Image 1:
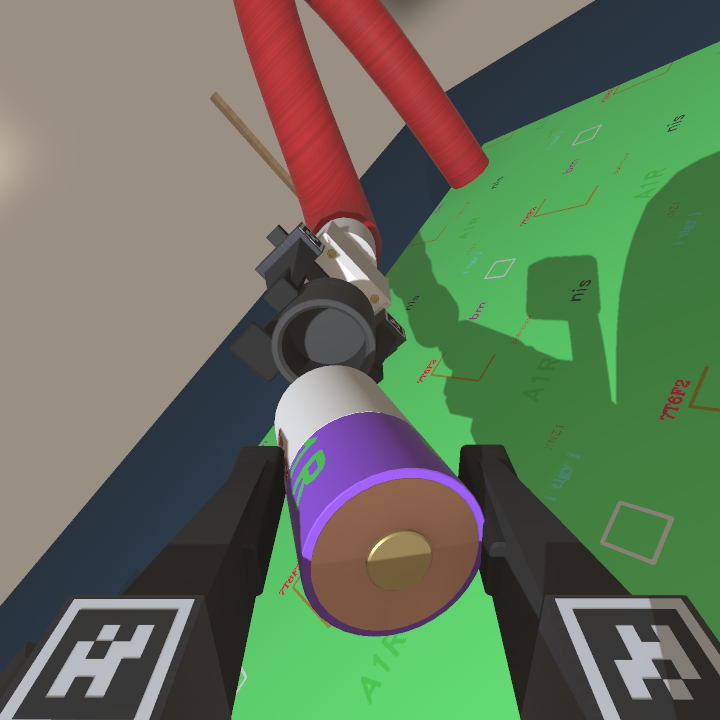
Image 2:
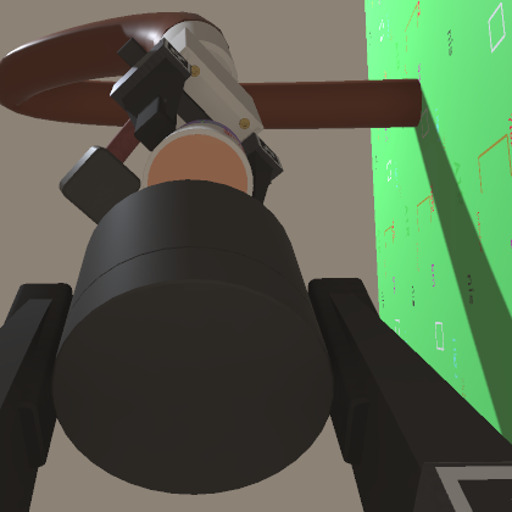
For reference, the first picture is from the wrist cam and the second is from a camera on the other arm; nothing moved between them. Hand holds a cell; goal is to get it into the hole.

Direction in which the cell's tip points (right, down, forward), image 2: [-0.09, 0.13, -0.99]
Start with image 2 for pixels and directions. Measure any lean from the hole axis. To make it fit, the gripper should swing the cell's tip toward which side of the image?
Right
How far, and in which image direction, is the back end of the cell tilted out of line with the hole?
3° to the right
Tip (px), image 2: (197, 184)
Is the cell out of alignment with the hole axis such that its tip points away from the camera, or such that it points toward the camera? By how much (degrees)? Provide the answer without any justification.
Toward, 17°
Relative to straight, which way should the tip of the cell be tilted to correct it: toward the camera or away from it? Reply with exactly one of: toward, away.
away
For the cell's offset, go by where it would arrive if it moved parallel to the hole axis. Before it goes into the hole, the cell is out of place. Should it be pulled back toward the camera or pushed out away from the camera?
Pulled back
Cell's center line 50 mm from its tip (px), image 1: (380, 519)
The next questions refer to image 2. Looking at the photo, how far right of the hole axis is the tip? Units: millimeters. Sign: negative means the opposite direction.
+3
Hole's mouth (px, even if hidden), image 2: (189, 274)
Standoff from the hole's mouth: 58 mm
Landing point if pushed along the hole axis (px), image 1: (342, 343)
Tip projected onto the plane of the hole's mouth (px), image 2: (204, 304)
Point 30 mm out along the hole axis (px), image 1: (316, 384)
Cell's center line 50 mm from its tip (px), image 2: (202, 164)
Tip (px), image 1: (332, 419)
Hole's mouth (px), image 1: (323, 349)
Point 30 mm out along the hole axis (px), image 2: (187, 205)
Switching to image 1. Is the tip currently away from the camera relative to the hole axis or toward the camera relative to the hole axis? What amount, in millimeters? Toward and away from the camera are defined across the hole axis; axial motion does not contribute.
Toward, 4 mm
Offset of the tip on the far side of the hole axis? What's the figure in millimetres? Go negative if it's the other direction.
-4
